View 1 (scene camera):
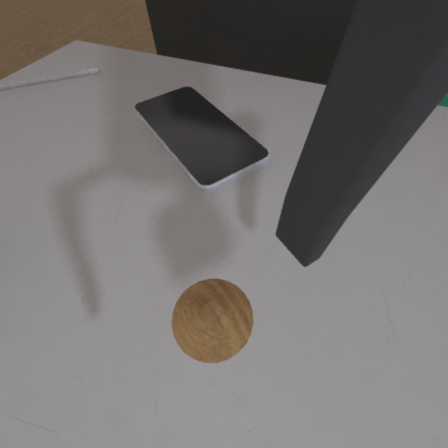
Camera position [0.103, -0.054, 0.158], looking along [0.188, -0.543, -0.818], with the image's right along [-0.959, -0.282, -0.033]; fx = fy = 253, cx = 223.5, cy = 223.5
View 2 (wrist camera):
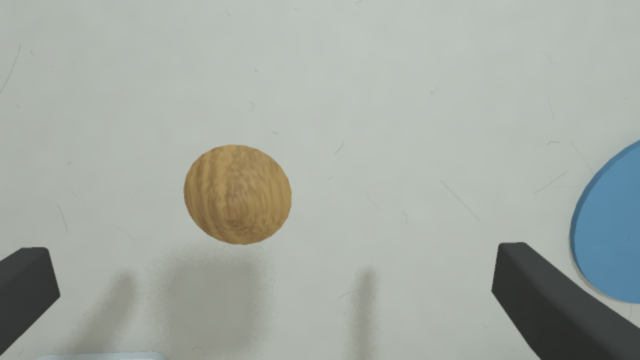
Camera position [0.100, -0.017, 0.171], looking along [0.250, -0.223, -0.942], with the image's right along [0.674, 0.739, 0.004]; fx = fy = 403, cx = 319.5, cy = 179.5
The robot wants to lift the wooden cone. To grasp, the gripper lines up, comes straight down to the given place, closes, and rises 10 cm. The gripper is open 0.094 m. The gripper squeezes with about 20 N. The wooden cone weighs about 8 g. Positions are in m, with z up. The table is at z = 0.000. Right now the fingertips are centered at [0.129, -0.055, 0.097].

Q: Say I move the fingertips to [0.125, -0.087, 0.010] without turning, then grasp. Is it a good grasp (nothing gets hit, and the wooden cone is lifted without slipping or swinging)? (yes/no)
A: no
